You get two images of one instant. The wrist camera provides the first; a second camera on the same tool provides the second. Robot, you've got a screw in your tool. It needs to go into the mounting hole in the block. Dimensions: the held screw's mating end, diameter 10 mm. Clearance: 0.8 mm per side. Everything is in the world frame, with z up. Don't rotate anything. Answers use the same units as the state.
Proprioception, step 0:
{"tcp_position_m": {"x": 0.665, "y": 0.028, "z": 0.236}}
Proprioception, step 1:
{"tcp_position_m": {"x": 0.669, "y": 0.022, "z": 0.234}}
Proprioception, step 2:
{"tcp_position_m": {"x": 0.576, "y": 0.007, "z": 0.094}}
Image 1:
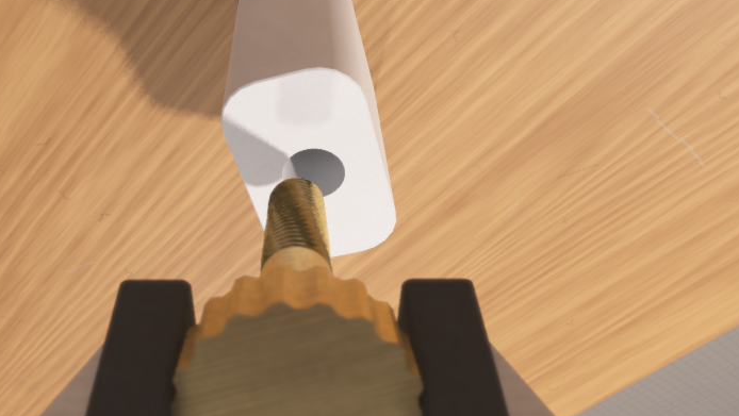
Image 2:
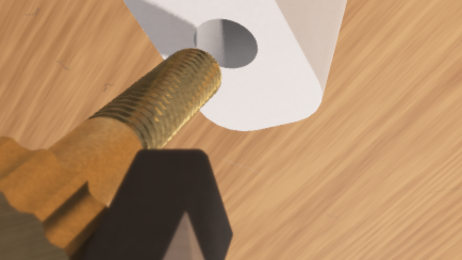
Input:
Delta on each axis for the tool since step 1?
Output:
{"x": -0.093, "y": -0.015, "z": -0.140}
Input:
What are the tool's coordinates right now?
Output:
{"x": 0.576, "y": 0.007, "z": 0.094}
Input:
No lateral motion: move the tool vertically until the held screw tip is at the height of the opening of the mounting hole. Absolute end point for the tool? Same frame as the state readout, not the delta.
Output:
{"x": 0.576, "y": 0.007, "z": 0.086}
